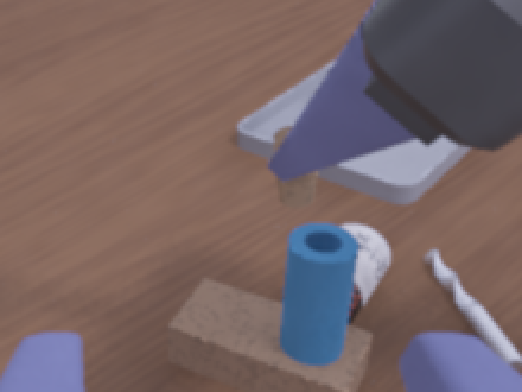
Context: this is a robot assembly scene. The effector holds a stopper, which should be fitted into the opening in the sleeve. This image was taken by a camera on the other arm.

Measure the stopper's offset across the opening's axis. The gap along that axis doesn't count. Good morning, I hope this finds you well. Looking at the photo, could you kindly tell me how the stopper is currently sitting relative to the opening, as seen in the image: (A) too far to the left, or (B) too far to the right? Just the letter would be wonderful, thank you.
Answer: A
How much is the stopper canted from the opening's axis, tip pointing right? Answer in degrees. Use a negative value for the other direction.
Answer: 4
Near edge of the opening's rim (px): (322, 253)
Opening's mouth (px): (323, 242)
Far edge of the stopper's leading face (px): (297, 190)
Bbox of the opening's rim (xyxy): [304, 231, 342, 253]
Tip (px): (296, 199)
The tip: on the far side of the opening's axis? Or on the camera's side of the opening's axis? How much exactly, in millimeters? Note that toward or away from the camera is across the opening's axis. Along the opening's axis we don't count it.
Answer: 33.0 mm to the camera's side
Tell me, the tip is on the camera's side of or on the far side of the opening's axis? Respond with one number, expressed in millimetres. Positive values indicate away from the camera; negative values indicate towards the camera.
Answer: -33.0
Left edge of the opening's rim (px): (304, 239)
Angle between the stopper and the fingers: 41°
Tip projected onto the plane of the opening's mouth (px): (287, 289)
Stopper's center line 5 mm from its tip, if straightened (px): (297, 187)
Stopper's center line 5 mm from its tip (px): (296, 186)
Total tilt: 4°
